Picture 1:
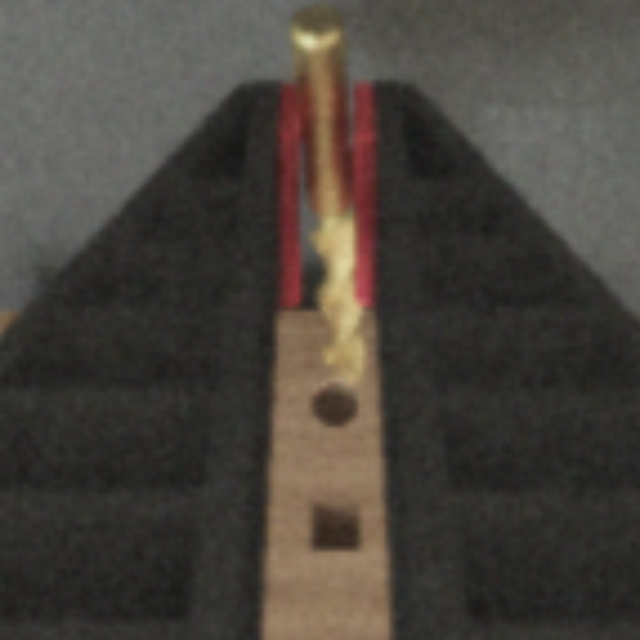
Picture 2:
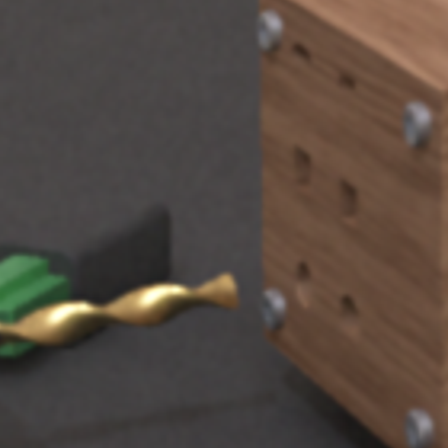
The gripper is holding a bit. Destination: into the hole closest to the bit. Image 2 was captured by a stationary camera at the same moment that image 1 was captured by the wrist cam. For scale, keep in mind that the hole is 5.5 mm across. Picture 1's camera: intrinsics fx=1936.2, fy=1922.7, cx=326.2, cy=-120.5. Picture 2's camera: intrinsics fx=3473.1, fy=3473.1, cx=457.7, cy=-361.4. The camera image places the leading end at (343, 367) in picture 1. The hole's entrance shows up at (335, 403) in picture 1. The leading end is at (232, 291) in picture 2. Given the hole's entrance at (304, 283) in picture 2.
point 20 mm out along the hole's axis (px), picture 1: (336, 324)
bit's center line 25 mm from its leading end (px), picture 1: (335, 253)
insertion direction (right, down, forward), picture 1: [0.00, 0.64, 0.77]
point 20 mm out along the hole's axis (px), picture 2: (155, 305)
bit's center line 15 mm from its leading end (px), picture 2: (121, 313)
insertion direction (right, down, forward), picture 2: [0.91, -0.06, 0.40]
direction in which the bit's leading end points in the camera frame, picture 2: [0.90, -0.10, 0.43]
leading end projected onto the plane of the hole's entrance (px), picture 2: (301, 281)
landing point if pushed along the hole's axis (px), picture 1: (343, 403)
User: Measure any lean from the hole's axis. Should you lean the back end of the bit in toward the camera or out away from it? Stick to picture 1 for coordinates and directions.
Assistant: toward
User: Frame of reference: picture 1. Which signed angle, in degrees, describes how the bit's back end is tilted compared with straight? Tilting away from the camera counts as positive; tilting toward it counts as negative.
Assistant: +2°
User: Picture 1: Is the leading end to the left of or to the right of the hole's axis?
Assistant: right
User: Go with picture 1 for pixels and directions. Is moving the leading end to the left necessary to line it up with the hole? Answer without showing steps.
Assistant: yes
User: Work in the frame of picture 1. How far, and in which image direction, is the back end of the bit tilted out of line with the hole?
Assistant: 3° to the left
